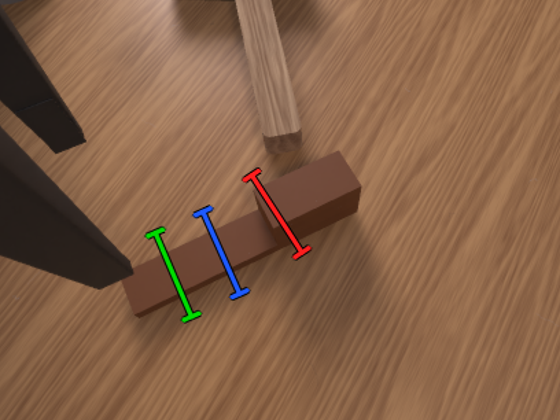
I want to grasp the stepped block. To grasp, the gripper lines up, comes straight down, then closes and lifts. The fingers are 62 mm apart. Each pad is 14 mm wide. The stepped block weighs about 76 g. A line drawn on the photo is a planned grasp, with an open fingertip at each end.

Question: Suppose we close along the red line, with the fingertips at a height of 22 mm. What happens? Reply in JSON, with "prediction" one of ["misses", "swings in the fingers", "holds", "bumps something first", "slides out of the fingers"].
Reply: {"prediction": "holds"}
